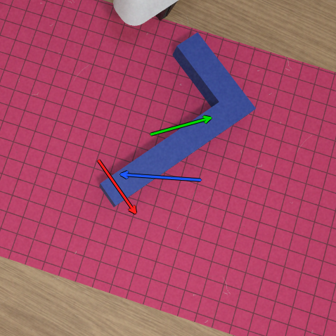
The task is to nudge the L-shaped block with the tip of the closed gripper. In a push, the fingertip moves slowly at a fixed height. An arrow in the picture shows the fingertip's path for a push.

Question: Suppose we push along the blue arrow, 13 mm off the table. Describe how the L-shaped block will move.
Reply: It slides, and turns clockwise by about 15° (seen from above).
